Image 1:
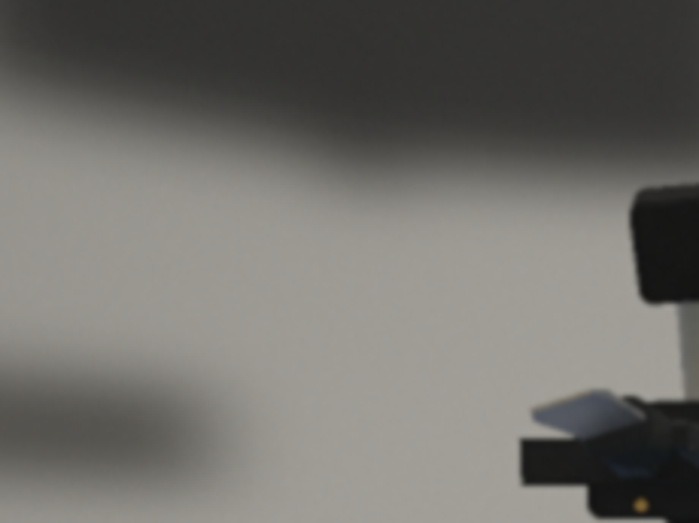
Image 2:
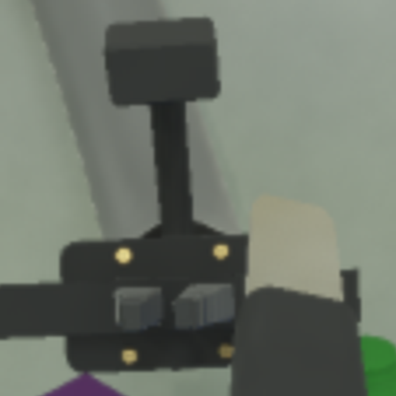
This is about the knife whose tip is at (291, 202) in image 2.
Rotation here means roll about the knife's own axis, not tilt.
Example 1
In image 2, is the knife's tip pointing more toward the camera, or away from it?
away

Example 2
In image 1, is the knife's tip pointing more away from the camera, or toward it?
toward

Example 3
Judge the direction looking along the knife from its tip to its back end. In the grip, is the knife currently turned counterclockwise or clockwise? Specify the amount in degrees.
counterclockwise, 15°
